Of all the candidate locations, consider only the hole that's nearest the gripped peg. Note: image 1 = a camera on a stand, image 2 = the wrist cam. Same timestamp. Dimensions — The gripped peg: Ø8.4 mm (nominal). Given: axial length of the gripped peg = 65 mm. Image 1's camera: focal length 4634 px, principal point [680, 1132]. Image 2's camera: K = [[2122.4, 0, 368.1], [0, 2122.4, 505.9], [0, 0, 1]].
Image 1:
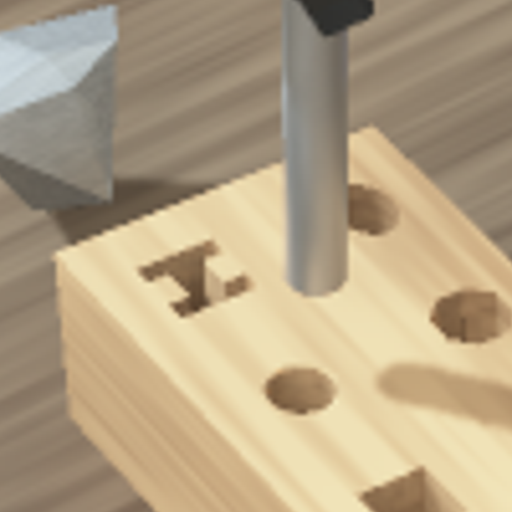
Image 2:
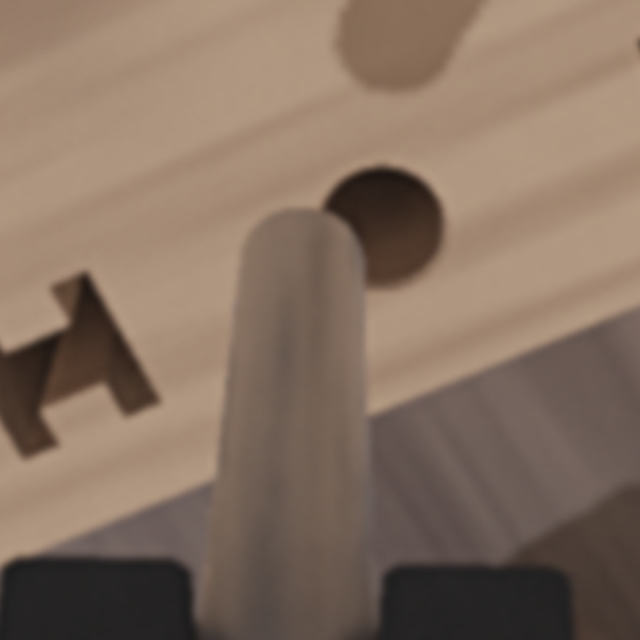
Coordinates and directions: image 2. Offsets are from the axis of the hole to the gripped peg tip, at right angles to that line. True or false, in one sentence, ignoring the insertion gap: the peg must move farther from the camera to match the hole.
True, it must move farther from the camera.
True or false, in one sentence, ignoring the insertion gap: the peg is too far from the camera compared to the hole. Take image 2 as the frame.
False, it is not too far from the camera.
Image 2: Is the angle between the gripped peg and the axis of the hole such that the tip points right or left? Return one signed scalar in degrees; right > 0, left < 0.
0
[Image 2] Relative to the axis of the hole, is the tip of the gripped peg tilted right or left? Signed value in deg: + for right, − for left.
0
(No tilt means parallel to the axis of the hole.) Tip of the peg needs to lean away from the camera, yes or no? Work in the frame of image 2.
No
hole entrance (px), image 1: [302, 388]
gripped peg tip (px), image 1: [315, 280]
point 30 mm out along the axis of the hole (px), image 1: [294, 210]
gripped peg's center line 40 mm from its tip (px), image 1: [315, 32]
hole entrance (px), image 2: [382, 227]
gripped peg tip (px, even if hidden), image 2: [301, 262]
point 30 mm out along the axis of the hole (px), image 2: [388, 414]
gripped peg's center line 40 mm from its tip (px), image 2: [289, 553]
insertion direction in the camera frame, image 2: [-0.01, -0.50, 0.87]
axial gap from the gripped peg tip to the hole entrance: 13.4 mm
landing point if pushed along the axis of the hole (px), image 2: [305, 188]
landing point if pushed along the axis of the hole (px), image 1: [319, 359]
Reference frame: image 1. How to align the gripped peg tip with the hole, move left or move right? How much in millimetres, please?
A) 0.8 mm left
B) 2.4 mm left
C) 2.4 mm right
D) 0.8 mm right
B
